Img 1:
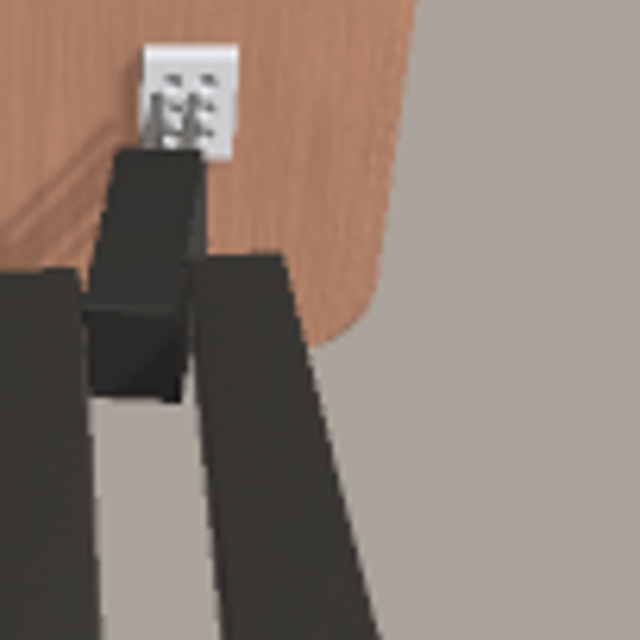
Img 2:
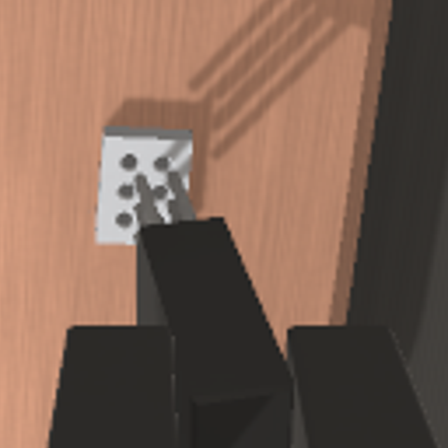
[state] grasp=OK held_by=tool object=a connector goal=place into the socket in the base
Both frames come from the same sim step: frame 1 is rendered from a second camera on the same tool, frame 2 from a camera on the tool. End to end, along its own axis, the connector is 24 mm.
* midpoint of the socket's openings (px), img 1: (188, 109)
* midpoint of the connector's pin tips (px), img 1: (177, 125)
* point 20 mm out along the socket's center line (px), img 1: (200, 301)
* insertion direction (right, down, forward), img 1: [-0.02, -0.68, 0.74]
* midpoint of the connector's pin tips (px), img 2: (156, 206)
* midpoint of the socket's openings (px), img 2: (143, 192)
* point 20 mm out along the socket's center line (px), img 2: (157, 377)
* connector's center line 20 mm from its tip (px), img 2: (224, 402)
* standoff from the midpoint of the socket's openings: 2 mm
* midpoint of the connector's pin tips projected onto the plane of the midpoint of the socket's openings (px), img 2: (155, 192)
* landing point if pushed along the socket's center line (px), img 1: (176, 109)

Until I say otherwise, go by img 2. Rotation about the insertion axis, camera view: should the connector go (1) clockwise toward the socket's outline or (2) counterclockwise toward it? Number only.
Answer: 1

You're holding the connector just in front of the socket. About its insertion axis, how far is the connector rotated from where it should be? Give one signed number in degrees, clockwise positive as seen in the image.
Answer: -4°

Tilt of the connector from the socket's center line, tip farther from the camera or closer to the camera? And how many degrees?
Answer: closer, 2°

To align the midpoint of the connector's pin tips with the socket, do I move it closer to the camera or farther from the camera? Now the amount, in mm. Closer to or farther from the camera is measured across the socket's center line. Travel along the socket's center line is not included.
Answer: 0 mm

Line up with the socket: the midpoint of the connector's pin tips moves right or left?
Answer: left

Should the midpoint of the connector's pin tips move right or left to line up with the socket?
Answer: left

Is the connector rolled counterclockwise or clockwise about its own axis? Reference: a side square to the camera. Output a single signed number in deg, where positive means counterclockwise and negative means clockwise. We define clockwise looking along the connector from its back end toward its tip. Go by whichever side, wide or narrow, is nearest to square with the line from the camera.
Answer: -17

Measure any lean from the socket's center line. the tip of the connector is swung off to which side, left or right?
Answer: left
